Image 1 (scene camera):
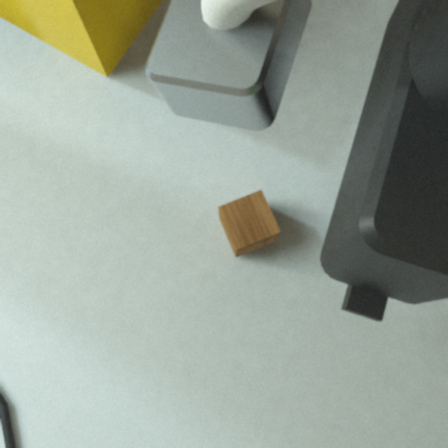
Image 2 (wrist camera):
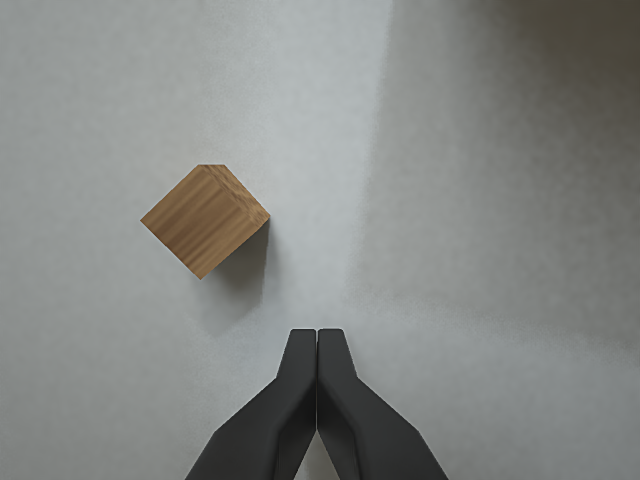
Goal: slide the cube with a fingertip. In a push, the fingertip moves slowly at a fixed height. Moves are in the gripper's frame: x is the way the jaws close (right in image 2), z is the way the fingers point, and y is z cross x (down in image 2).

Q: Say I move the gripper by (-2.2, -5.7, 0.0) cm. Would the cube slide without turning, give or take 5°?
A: No.

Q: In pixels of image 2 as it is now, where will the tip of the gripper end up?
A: (244, 188)

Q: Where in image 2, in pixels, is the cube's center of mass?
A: (213, 217)

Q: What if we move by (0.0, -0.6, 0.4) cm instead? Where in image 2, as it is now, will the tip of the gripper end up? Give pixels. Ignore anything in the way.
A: (316, 332)

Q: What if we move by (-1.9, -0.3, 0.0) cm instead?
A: (263, 347)
